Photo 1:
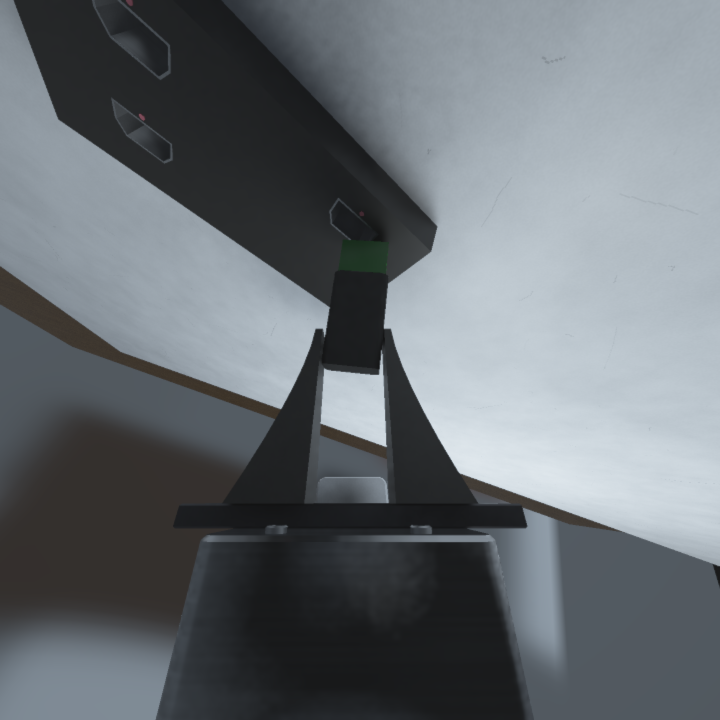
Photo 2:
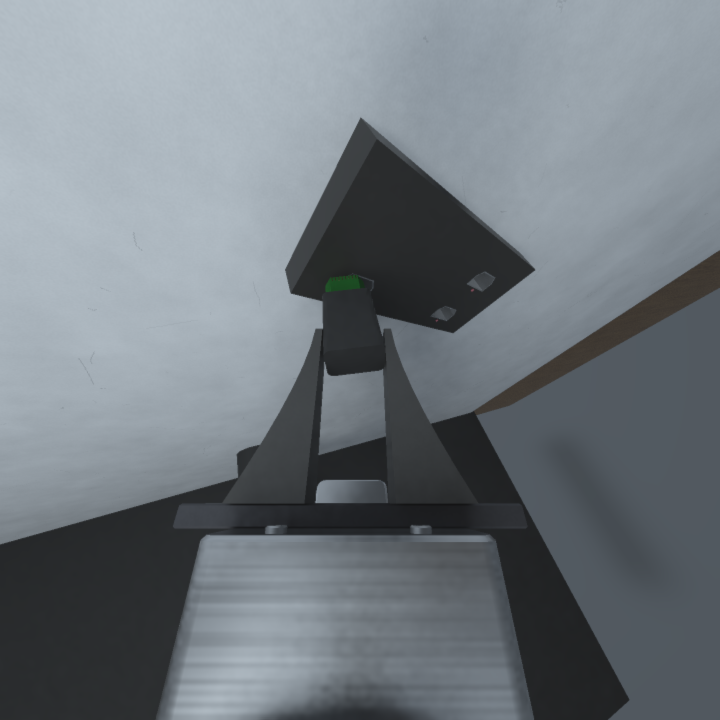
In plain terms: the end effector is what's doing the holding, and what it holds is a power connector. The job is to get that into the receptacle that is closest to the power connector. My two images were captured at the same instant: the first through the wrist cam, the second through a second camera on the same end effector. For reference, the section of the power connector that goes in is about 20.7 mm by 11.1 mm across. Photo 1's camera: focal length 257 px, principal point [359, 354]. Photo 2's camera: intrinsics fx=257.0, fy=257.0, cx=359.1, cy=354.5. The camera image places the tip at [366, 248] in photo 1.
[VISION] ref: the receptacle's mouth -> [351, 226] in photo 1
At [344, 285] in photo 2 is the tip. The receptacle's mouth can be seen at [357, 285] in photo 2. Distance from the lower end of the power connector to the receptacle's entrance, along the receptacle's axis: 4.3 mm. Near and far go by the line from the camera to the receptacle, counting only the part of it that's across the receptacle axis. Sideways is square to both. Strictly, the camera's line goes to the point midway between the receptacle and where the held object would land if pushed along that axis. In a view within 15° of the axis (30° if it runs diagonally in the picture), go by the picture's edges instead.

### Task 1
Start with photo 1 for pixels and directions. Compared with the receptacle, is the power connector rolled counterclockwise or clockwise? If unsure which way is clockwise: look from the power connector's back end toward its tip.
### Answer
counterclockwise

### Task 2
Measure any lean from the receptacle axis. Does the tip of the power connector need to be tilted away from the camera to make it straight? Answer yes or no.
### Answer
yes

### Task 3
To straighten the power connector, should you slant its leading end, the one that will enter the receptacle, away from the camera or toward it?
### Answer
away

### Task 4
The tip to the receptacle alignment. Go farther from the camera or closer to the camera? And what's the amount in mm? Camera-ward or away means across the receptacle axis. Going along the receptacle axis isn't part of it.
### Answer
closer, 2.9 mm

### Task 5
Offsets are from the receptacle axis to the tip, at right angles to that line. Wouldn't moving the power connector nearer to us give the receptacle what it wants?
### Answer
Yes

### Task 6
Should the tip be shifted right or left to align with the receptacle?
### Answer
left

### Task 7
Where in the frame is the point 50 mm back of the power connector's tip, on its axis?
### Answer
[353, 350]

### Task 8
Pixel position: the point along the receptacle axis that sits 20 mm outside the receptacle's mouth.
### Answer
[336, 254]

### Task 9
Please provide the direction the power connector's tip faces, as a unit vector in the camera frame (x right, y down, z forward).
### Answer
[0.11, -0.96, 0.25]

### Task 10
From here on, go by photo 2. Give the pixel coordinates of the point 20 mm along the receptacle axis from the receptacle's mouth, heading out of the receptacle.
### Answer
[367, 311]

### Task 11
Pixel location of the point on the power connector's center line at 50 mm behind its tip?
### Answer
[353, 347]

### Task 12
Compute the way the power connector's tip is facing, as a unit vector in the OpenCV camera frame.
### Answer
[-0.11, -0.70, 0.71]

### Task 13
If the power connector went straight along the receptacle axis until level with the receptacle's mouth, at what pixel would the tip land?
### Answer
[342, 279]

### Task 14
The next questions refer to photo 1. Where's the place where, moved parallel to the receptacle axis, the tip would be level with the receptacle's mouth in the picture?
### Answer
[368, 242]
